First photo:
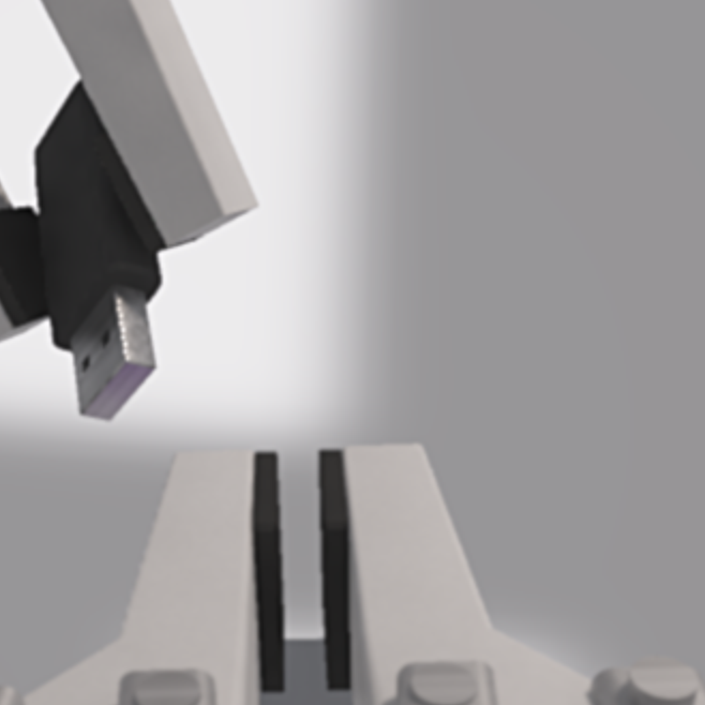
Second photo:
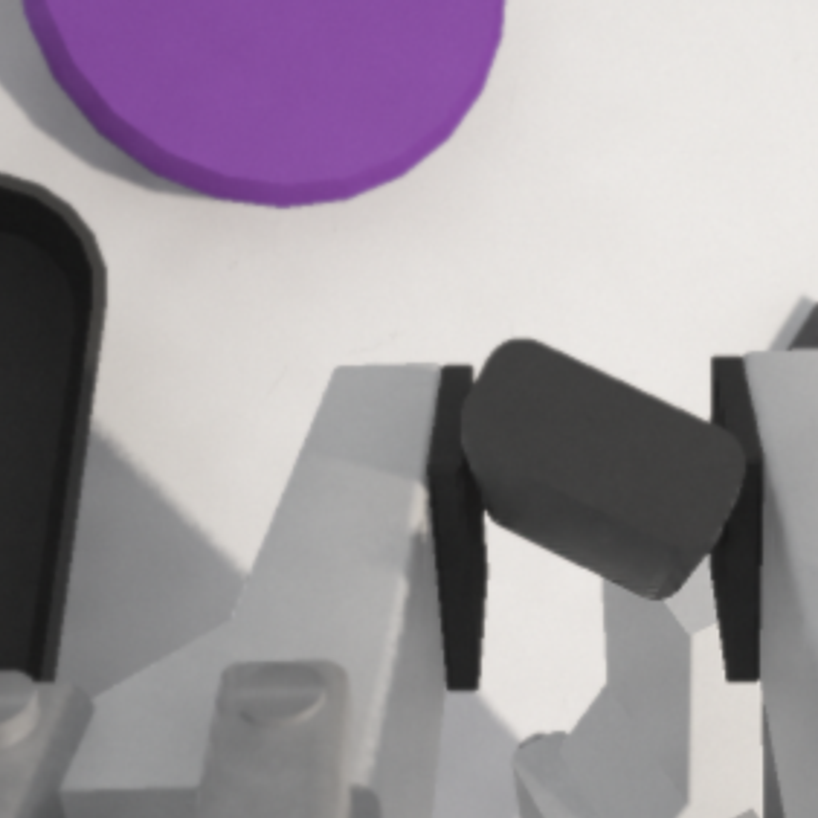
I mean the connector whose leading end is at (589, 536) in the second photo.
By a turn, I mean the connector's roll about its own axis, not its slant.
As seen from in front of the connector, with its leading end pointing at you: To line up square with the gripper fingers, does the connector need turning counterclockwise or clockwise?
clockwise
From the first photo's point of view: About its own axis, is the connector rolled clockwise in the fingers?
no
